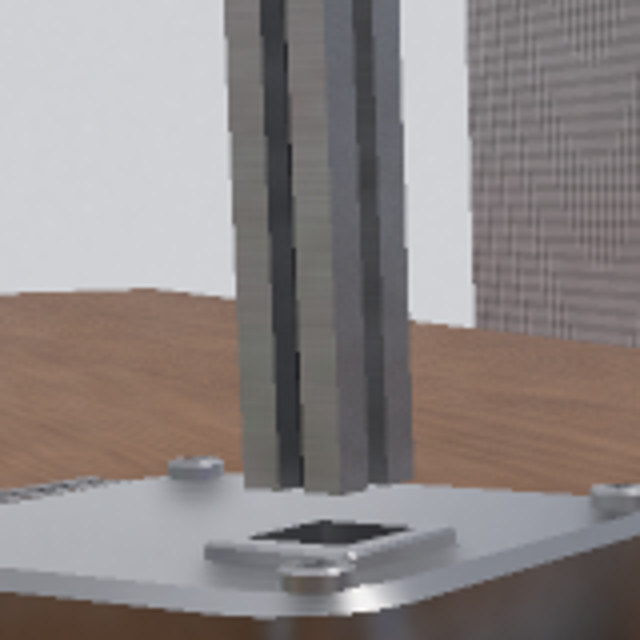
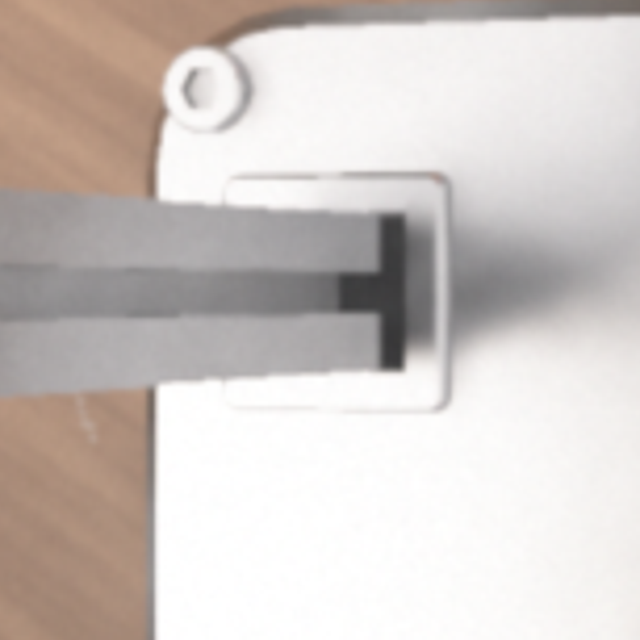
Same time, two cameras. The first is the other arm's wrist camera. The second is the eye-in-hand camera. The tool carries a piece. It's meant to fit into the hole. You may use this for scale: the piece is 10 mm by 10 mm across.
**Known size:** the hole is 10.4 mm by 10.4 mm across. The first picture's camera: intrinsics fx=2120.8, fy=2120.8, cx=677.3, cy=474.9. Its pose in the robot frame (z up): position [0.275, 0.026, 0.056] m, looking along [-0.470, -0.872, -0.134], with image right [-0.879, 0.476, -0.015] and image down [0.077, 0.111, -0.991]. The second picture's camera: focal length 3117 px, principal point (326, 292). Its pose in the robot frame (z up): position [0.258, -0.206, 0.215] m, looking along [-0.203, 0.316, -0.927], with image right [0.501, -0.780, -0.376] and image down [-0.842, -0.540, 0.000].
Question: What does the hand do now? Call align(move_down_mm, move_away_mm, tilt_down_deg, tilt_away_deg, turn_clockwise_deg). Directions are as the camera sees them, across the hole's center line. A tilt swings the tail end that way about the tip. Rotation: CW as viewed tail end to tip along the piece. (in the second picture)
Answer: align(0.0, 0.0, 0, 0, 0)
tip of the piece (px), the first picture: (330, 484)
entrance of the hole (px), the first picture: (331, 532)
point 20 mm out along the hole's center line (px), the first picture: (323, 293)
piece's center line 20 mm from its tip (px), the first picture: (321, 243)
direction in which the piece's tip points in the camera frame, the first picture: [0.01, 0.99, 0.13]
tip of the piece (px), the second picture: (305, 292)
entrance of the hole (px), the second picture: (330, 292)
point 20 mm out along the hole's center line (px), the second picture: (202, 292)
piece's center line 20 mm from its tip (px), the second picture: (173, 292)
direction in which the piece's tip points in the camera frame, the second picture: [0.38, 0.00, 0.93]
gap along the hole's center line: 4.1 mm
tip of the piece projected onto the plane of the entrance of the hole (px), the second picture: (330, 292)
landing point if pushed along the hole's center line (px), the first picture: (331, 532)
